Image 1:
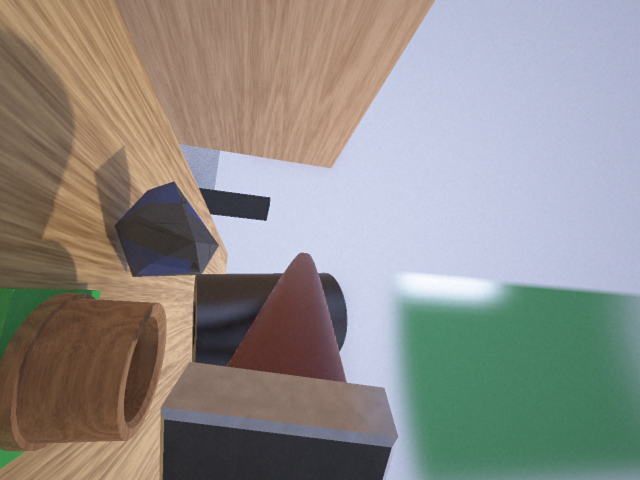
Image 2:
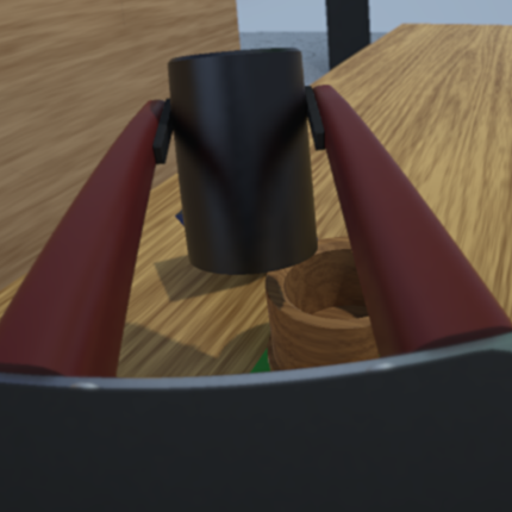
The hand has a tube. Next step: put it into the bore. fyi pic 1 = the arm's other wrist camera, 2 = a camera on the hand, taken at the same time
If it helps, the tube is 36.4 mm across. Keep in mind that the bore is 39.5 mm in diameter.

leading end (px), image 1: (194, 323)
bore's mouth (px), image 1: (147, 365)
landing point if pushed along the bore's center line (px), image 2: (260, 304)
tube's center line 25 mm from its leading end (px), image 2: (244, 164)
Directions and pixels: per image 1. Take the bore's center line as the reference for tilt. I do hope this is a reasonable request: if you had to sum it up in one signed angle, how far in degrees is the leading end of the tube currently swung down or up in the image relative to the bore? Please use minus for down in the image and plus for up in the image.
-7.7°
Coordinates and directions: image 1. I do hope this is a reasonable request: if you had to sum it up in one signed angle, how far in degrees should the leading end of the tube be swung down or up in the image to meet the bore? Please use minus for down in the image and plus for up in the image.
+7.7°
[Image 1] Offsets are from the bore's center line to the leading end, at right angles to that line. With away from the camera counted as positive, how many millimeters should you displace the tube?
24.3 mm
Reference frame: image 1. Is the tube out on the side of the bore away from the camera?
No
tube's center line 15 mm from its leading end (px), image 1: (236, 320)
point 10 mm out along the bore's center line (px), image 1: (173, 366)
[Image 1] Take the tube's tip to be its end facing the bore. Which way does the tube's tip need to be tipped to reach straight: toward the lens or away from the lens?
Away from the lens, by 10.7°.
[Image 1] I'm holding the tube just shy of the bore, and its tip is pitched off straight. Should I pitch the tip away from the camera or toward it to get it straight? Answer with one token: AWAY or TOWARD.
AWAY
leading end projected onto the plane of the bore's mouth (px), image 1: (137, 321)
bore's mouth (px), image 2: (345, 276)
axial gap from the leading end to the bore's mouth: 19.0 mm
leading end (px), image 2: (253, 251)
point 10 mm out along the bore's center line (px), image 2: (344, 249)
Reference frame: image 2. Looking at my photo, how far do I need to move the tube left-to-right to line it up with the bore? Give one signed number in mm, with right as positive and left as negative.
+26.6 mm
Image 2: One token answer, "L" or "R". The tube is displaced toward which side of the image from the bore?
L
